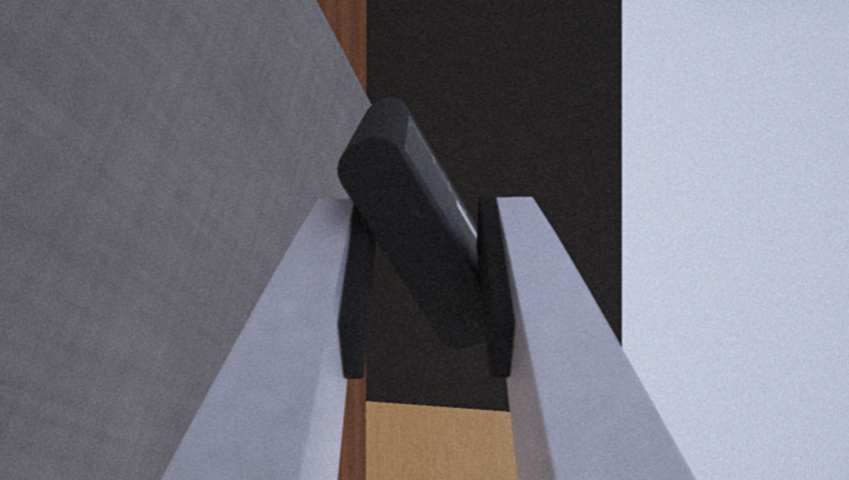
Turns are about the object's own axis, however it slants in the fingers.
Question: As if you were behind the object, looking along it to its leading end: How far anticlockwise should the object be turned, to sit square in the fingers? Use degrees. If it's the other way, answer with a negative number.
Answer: -30
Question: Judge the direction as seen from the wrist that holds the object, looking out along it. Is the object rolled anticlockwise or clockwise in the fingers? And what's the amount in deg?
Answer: 30 deg anticlockwise
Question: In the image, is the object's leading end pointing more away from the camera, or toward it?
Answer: away
